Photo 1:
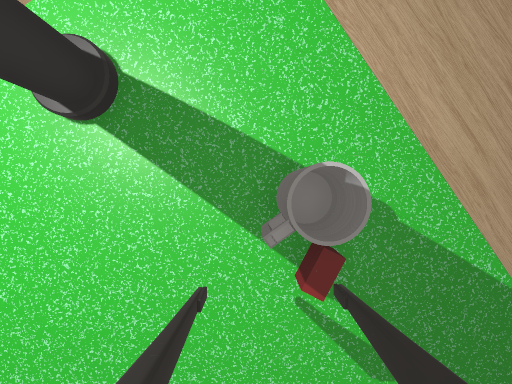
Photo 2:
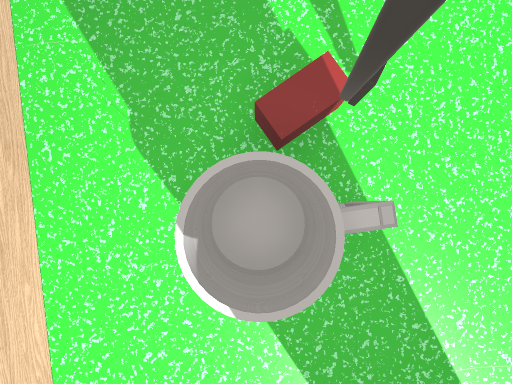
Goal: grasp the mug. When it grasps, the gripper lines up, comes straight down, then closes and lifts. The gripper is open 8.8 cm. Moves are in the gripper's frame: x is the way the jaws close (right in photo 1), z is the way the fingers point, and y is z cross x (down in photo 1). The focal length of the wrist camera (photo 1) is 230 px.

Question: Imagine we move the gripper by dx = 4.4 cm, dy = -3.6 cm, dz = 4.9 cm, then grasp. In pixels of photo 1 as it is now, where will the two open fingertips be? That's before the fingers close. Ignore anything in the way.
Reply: [265, 226] and [362, 224]

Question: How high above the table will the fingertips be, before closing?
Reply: 7.0 cm

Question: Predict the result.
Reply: It's held firmly, and lifts cleanly.

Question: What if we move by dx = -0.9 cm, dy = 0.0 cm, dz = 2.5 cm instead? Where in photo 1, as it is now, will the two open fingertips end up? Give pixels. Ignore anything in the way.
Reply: [202, 277] and [311, 275]

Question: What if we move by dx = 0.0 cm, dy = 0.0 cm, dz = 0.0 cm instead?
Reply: [207, 291] and [333, 289]

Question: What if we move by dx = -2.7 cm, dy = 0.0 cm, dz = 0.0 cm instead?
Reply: [167, 292] and [294, 290]

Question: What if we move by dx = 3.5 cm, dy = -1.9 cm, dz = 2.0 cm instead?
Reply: [256, 255] and [369, 253]

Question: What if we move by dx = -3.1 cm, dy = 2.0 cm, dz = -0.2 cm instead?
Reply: [161, 322] and [289, 319]

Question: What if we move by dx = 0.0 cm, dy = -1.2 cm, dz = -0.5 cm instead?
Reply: [205, 277] and [335, 275]

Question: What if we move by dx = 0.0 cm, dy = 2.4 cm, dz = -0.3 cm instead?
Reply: [207, 329] and [335, 326]

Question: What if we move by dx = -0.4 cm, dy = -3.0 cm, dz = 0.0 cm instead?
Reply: [200, 249] and [328, 246]
